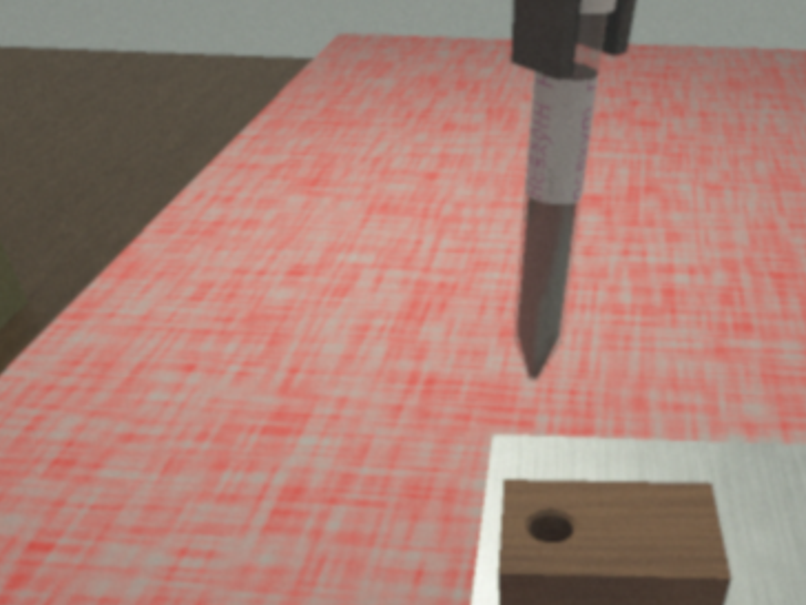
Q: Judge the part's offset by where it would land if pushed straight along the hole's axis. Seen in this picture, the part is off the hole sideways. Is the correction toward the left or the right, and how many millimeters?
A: Toward the right, 6.9 mm

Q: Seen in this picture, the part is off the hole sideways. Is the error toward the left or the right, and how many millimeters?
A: Toward the left, 6.9 mm

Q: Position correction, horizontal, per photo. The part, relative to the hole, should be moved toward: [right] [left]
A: Right

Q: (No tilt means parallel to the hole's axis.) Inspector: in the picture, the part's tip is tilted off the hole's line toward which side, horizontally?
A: Left

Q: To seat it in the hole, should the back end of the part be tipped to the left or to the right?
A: left

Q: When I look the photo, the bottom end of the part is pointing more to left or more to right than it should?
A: left

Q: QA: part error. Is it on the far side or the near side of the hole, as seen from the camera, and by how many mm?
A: Far side, 4.7 mm

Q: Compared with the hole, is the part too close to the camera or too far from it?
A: Too far

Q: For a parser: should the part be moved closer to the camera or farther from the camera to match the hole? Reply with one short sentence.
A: It should be moved closer to the camera.
